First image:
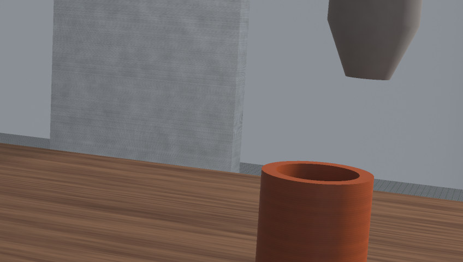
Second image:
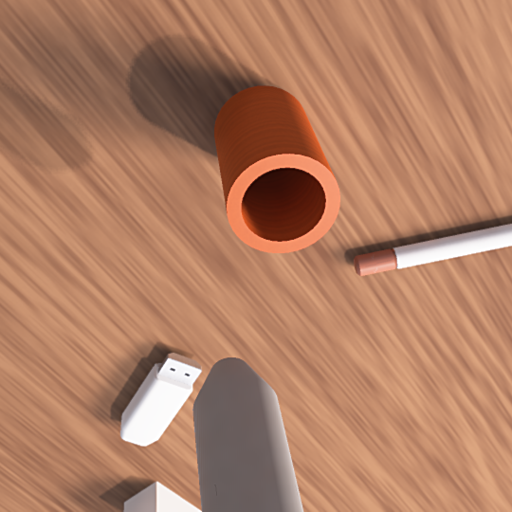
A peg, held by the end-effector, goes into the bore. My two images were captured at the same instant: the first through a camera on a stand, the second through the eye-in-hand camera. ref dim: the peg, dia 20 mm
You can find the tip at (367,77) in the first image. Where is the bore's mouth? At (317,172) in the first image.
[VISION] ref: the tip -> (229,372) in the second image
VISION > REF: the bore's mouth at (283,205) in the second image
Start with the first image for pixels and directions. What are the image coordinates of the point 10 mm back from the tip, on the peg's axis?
(372,32)
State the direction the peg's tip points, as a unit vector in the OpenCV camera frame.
[-0.08, 0.99, 0.14]
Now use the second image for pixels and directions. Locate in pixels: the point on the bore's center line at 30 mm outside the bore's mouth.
(303,272)
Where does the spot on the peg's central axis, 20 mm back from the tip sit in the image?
(239,434)
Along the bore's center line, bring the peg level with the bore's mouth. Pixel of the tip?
(221,301)
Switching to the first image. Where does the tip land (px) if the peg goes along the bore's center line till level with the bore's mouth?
(356,203)
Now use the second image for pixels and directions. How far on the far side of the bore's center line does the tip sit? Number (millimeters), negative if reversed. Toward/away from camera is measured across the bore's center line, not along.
26.7
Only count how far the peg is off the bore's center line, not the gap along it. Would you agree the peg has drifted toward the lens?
No
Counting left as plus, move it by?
-21.6 mm
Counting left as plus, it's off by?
21.6 mm
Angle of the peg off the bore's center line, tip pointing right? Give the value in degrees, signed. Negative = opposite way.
-1
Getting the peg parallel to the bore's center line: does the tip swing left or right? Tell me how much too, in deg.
1° right
